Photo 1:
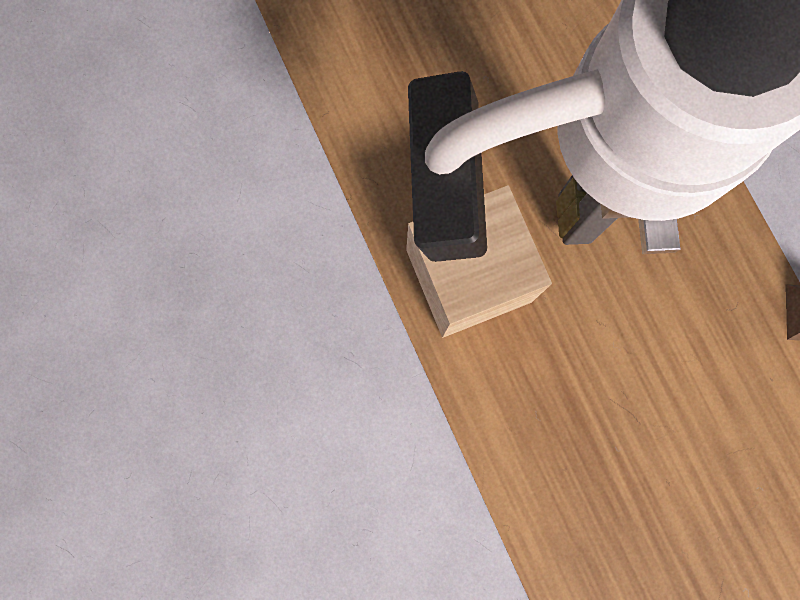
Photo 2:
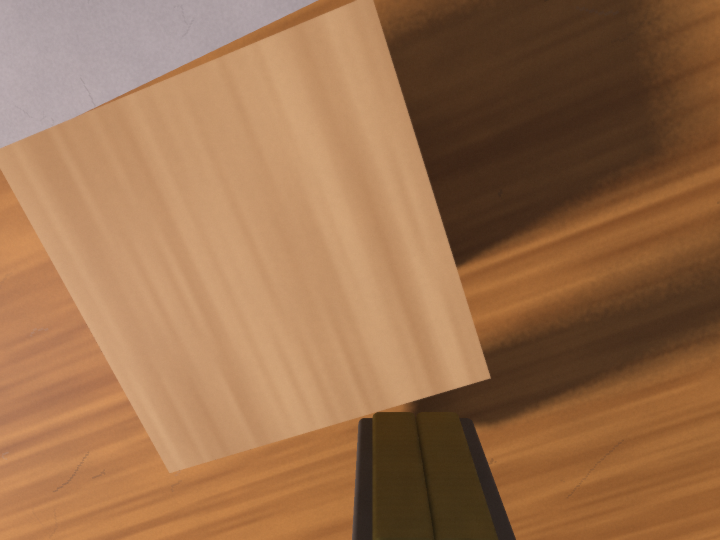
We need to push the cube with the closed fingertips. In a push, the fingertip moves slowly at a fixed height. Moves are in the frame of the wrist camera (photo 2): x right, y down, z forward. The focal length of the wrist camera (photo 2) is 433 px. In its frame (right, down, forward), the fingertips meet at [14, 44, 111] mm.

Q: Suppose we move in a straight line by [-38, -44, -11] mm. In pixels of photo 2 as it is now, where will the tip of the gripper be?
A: [255, 270]

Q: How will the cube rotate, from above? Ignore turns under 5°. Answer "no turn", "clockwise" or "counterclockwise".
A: clockwise

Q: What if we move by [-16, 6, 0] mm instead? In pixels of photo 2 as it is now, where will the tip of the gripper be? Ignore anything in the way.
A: [354, 466]

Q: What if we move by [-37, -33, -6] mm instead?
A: [265, 316]
